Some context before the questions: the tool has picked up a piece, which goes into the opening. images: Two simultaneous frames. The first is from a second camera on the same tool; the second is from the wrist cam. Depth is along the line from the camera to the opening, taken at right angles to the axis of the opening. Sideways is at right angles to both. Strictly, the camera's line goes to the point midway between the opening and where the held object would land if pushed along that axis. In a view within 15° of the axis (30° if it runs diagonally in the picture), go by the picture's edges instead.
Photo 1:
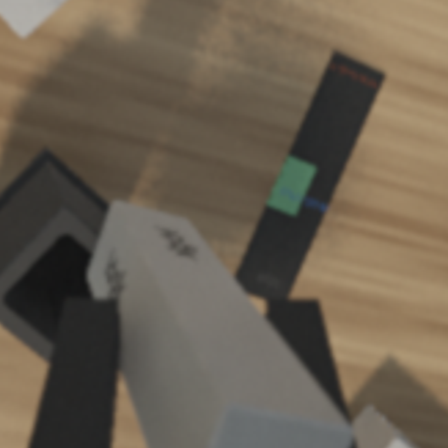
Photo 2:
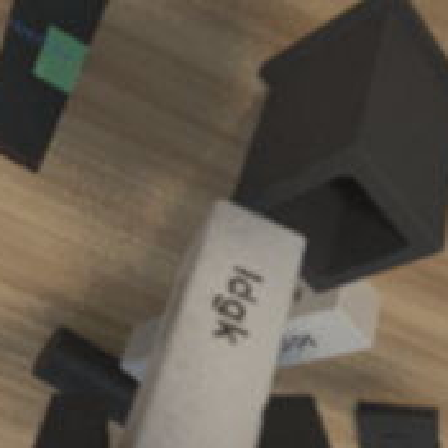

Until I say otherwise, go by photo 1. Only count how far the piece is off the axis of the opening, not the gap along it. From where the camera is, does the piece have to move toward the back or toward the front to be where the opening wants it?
back
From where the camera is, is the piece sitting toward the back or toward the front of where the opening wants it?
front
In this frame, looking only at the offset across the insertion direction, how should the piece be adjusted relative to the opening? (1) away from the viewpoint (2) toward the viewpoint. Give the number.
1
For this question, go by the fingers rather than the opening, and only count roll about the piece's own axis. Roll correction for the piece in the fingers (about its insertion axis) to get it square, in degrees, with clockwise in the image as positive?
-20°
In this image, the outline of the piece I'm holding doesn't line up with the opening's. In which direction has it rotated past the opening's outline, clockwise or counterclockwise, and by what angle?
Counterclockwise, 26°.
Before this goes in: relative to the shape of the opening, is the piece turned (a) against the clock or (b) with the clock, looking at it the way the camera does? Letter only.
a
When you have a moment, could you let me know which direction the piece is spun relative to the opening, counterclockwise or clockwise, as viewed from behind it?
Counterclockwise
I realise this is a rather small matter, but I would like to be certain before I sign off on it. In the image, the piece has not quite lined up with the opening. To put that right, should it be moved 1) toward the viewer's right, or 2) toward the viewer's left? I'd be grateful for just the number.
2
